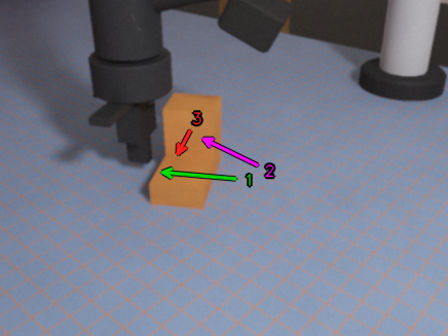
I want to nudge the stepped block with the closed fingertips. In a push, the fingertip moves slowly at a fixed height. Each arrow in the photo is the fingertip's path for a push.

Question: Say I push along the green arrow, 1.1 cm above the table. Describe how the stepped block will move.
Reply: It slides, and turns clockwise by about 55° (seen from above).
